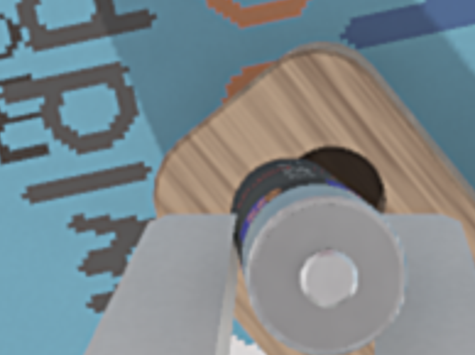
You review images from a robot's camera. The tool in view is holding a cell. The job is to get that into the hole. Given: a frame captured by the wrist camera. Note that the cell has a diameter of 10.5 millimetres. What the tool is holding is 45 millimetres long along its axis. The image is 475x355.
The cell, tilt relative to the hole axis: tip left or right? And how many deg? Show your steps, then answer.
Tip at (288, 214)
30 mm back along its center line: (312, 252)
If it were straight, that would be at (266, 272)
The difference has a component of 45.4 px right
At about 13.76 px/mm, that's 45.4 / 13.76 = 3.3 mm
Its tail end leans asin(3.3 / 30) = 6° that way, so its tip points left
Final answer: Left, 6°
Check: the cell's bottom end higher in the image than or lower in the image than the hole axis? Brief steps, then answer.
Tip at (288, 214), hole at (332, 199)
Gap along the axis ≈ 17.2 mm
Pushed straight in, it lands at (297, 191)
Its miss has a component of 8.6 px up in the image
Scale that way ≈ 9.82 px/mm
Offset = 8.6 / 9.82 = 0.9 mm
Final answer: Higher
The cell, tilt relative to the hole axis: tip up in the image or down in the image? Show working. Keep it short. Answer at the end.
Tip at (288, 214)
30 mm back along its center line: (312, 252)
If it were straight, that would be at (266, 272)
The difference has a component of 20.1 px up in the image
At about 13.58 px/mm, that's 20.1 / 13.58 = 1.5 mm
Its tail end leans asin(1.5 / 30) = 3° that way, so its tip points down in the image
Final answer: Down
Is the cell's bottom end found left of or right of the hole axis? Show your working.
Tip at (288, 214), hole at (332, 199)
Gap along the axis ≈ 17.2 mm
Pushed straight in, it lands at (297, 191)
Its miss has a component of 35.1 px left
Scale that way ≈ 9.9 px/mm
Offset = 35.1 / 9.9 = 3.5 mm
Final answer: Left
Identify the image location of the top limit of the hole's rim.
(332, 145)
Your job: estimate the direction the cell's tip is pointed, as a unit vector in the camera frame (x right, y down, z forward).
[-0.11, -0.06, 0.99]
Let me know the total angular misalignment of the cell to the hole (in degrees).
7°
